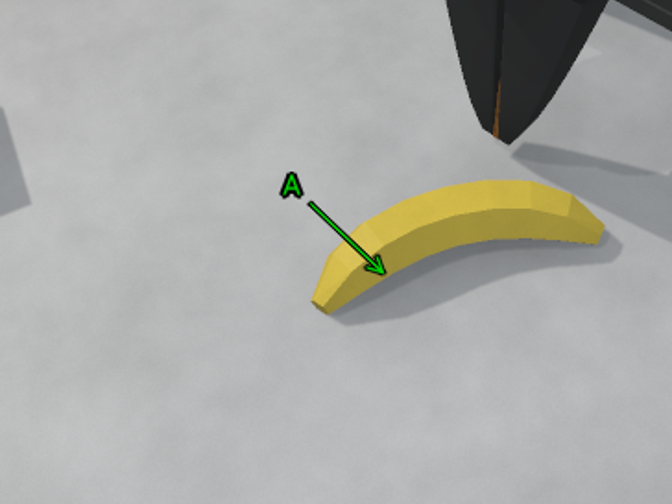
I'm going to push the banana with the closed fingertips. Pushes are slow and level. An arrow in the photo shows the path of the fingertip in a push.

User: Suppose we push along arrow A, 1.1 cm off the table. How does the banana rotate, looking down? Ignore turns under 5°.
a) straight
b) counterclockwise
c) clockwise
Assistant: b
